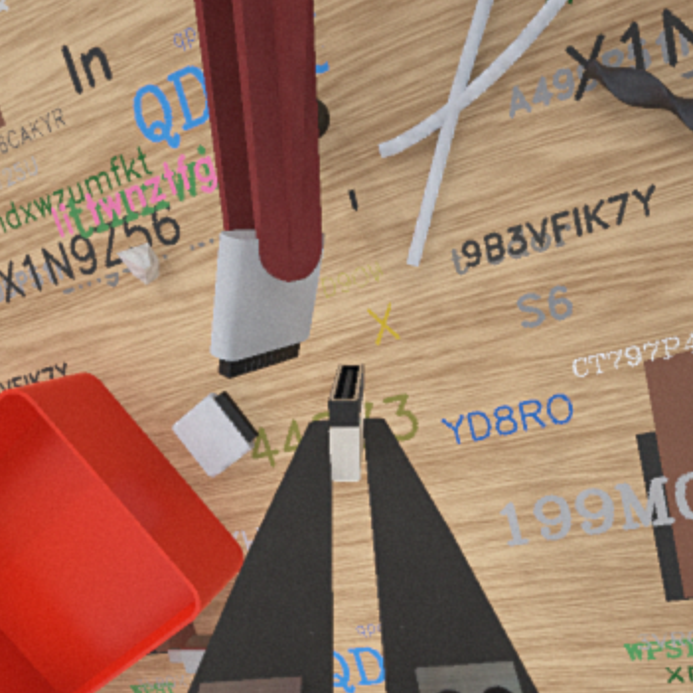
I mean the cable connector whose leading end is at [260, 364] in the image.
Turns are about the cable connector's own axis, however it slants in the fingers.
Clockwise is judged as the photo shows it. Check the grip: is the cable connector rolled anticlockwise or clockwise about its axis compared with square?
Anticlockwise

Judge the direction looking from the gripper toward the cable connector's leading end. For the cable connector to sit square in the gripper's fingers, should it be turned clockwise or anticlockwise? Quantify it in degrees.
15 deg clockwise

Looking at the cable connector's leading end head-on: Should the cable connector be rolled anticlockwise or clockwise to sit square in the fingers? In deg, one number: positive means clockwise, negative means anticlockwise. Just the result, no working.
-15
